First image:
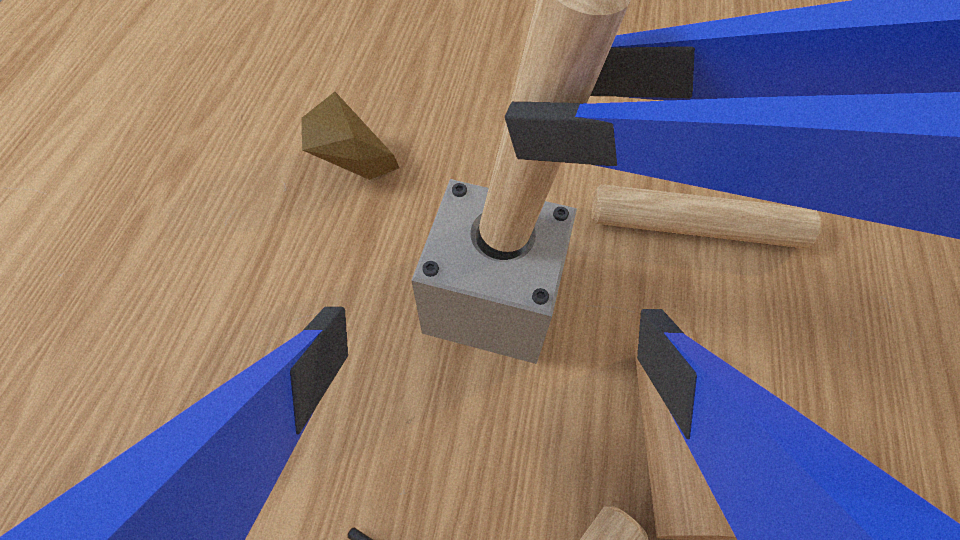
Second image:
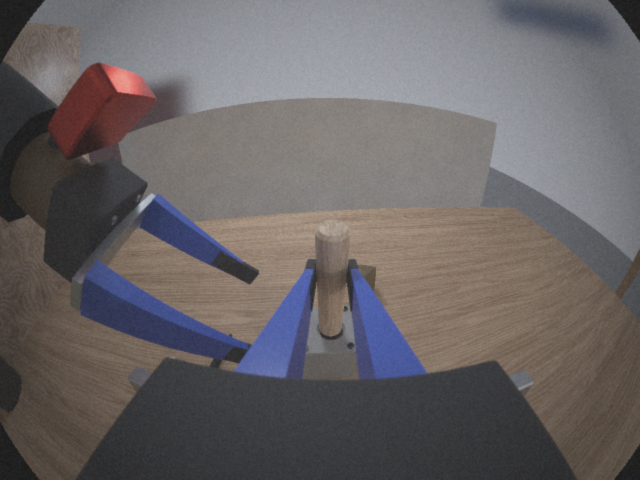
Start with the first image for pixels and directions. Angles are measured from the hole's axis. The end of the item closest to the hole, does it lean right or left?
It leans left.
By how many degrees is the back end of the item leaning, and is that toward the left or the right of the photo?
7°, toward the right.
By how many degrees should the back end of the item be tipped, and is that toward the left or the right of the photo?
7°, toward the left.
